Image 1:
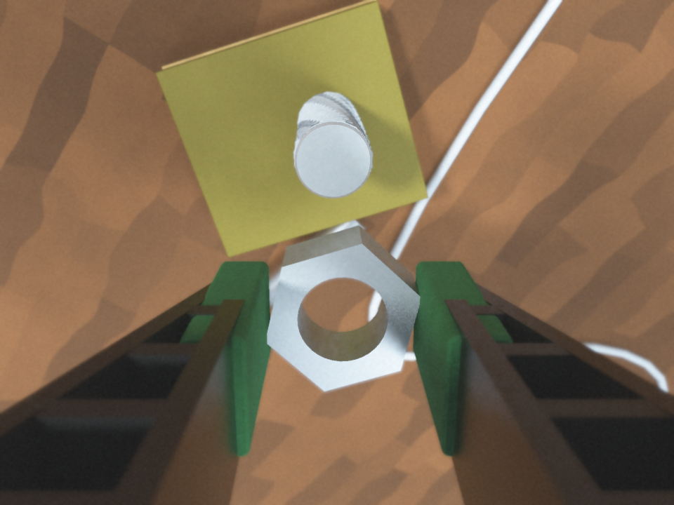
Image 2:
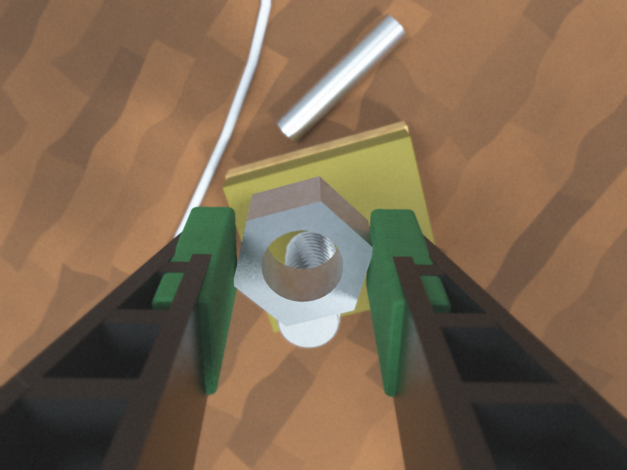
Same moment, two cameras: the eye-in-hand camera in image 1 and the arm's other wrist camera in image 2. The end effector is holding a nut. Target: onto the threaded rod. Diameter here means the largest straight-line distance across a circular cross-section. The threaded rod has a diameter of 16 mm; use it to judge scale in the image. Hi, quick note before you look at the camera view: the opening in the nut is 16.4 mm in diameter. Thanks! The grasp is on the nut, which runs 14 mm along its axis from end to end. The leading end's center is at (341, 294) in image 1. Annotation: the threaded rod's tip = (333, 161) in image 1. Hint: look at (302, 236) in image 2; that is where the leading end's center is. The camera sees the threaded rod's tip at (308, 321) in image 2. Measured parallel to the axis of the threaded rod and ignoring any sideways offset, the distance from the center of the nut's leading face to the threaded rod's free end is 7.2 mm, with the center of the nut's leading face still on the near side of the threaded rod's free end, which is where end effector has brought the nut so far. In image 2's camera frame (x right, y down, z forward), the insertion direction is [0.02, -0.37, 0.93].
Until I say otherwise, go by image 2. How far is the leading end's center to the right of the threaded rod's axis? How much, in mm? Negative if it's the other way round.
-2.5
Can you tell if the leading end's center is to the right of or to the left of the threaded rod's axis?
left
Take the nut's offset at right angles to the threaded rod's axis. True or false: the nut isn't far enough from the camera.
True
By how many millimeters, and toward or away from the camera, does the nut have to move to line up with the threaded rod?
25.4 mm away from the camera.
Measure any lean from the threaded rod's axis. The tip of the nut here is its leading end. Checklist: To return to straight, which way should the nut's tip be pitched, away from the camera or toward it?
The tip should be pitched 5° away from the camera.
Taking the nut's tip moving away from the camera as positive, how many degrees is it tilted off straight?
-5°
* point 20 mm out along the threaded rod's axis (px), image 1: (337, 189)
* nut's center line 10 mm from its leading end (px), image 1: (342, 312)
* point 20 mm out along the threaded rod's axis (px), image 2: (306, 368)
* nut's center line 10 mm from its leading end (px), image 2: (302, 258)
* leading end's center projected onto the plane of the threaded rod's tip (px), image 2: (303, 225)
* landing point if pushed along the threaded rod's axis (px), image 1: (340, 279)
